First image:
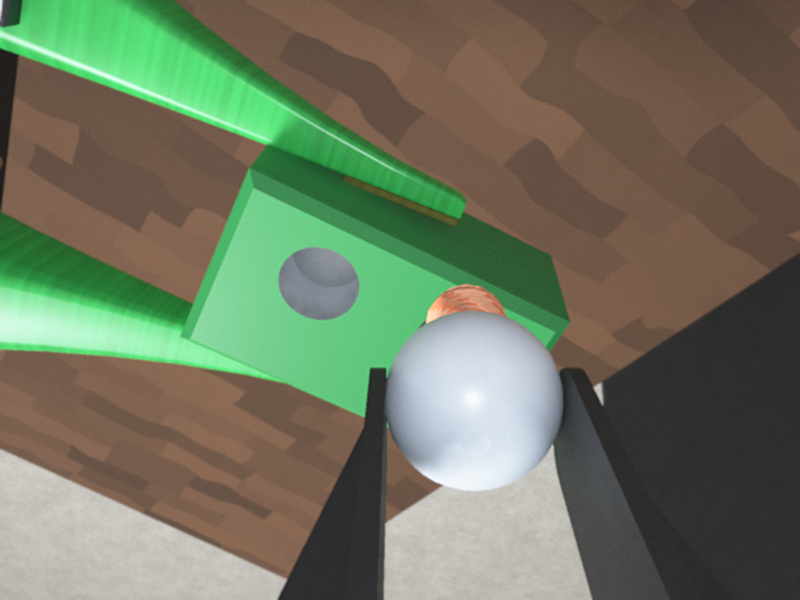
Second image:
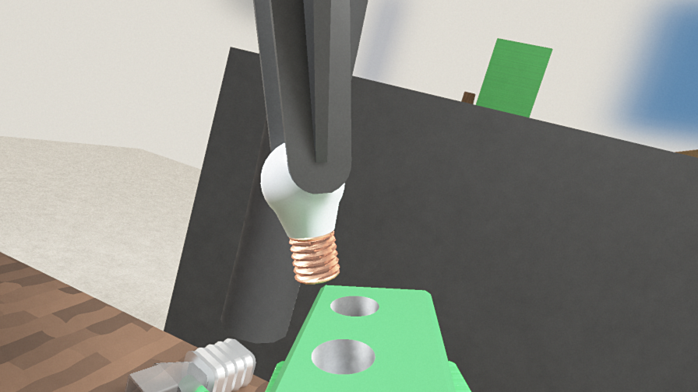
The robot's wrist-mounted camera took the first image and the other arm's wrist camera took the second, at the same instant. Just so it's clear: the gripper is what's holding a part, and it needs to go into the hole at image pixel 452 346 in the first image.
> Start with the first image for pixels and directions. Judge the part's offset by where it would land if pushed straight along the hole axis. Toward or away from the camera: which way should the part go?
Away from the camera

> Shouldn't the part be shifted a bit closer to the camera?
No

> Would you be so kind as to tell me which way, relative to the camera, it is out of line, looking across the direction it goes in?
Toward the camera

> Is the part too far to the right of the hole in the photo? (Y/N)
Y

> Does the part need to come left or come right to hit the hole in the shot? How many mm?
Left, 2.7 mm

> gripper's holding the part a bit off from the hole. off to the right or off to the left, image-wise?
to the right

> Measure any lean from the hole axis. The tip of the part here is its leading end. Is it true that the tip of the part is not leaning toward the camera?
Yes

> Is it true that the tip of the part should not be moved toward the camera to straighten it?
No

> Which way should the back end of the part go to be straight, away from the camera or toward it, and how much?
Away from the camera, 8 degrees.
